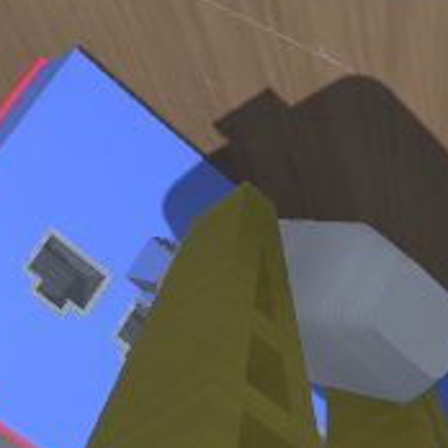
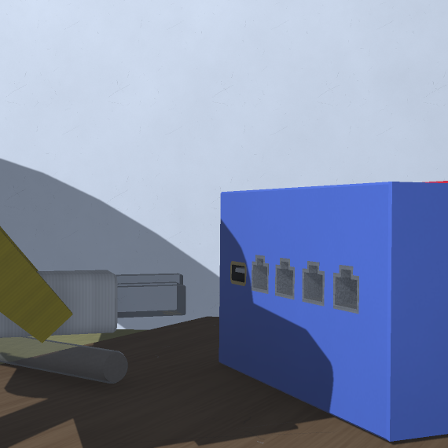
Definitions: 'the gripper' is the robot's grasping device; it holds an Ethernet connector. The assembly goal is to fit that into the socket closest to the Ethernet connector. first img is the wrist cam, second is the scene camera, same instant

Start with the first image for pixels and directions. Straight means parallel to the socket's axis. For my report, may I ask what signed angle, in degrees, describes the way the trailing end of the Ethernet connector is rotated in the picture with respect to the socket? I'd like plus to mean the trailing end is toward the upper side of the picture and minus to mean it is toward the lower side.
-2.9°
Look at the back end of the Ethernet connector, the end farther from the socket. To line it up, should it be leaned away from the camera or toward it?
Toward it
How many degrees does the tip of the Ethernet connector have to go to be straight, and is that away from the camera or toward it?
5.2°, away from the camera
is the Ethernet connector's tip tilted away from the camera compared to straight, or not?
no
